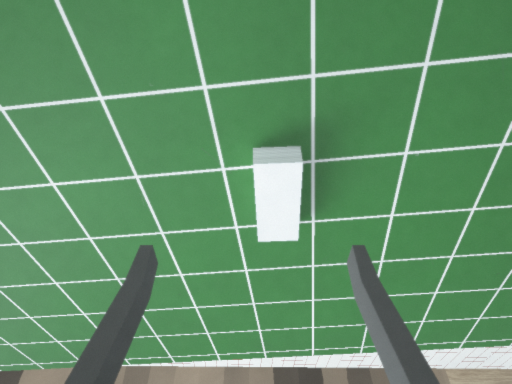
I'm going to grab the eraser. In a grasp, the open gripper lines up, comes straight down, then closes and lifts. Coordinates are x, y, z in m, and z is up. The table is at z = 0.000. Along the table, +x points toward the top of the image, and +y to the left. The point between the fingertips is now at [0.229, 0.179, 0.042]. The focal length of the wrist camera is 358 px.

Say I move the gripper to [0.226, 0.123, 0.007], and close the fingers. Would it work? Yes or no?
No

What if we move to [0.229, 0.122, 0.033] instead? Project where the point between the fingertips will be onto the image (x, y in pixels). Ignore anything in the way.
[388, 236]

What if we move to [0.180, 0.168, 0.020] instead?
[273, 275]

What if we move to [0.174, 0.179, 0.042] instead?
[253, 319]

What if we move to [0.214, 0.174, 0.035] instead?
[263, 260]

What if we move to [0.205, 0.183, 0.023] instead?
[243, 251]

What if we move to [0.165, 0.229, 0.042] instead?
[157, 327]

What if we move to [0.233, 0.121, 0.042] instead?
[398, 247]
